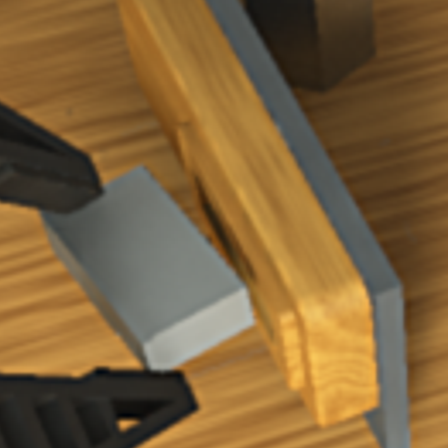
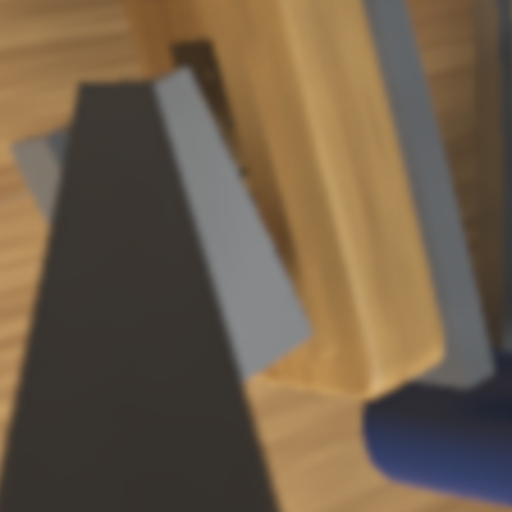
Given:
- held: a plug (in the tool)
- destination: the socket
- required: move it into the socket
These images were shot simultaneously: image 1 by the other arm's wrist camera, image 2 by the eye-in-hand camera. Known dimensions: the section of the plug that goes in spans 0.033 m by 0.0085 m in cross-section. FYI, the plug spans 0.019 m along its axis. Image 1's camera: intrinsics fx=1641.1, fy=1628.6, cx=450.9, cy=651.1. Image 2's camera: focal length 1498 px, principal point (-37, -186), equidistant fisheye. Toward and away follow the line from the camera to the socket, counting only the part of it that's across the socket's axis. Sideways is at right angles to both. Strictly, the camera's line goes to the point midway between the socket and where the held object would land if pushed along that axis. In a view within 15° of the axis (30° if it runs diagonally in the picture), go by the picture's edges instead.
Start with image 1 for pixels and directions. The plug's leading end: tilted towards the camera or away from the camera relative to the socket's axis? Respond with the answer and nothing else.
away
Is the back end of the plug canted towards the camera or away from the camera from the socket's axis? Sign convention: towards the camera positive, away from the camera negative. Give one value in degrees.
+6
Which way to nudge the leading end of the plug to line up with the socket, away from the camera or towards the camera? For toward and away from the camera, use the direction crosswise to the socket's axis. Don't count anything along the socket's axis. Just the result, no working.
away
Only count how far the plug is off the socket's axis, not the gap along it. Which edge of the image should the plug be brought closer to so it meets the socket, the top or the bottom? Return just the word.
bottom
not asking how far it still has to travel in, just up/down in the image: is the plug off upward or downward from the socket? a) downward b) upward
b
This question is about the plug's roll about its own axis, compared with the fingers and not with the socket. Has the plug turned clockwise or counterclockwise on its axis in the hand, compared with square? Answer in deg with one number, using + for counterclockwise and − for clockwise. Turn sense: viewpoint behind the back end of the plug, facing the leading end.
+27
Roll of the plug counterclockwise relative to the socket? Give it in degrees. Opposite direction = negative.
+5
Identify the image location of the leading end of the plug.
(199, 242)
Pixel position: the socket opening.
(234, 258)
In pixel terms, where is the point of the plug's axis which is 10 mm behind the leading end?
(145, 270)
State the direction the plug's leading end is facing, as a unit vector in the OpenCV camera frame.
[0.82, -0.51, 0.24]
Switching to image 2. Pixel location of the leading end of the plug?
(233, 204)
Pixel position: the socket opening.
(226, 178)
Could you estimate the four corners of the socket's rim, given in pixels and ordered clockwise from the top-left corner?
(168, 43), (212, 37), (284, 315), (238, 309)
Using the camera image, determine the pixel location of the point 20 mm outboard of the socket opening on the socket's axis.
(81, 234)
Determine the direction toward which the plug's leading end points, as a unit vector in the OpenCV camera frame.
[0.82, -0.34, 0.46]
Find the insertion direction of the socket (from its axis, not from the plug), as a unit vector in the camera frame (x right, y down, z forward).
[0.87, -0.19, 0.45]
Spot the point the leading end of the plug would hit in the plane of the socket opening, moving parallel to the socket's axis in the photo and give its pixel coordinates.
(271, 189)
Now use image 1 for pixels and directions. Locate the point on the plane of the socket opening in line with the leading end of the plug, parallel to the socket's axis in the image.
(230, 230)
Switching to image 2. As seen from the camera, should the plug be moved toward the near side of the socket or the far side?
far
